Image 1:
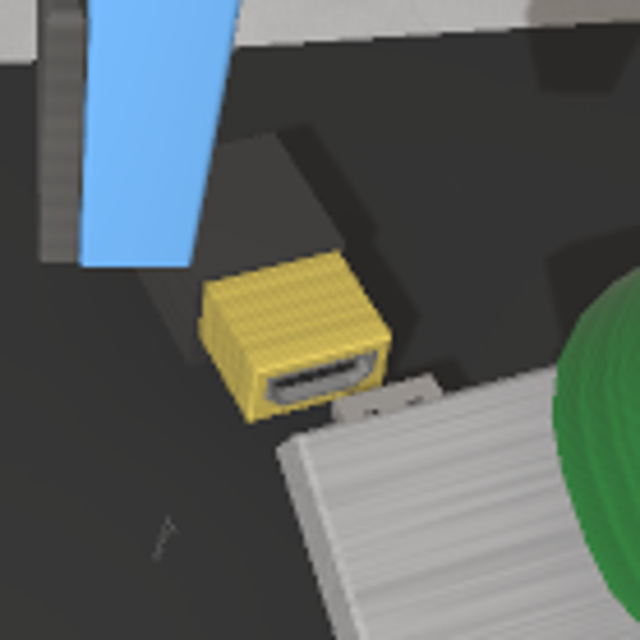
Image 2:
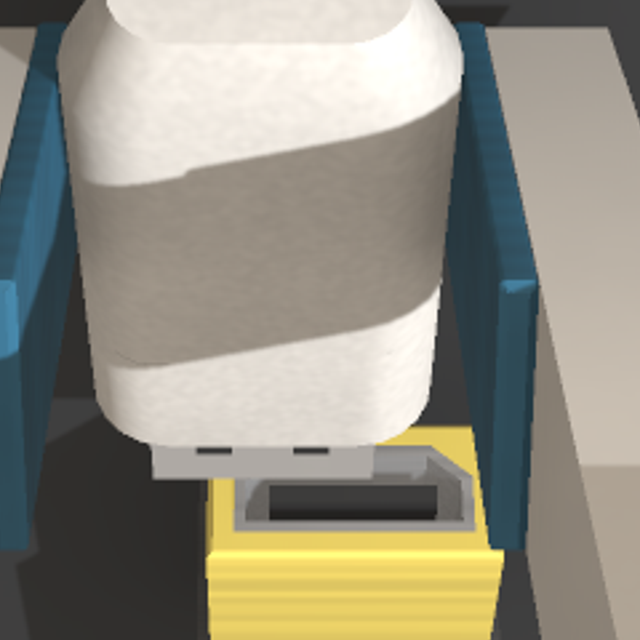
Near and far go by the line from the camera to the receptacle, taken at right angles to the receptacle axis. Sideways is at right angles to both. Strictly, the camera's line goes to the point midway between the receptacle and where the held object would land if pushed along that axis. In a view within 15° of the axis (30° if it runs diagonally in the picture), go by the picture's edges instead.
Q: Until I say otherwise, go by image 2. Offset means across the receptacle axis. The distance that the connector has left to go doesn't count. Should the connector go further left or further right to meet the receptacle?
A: right
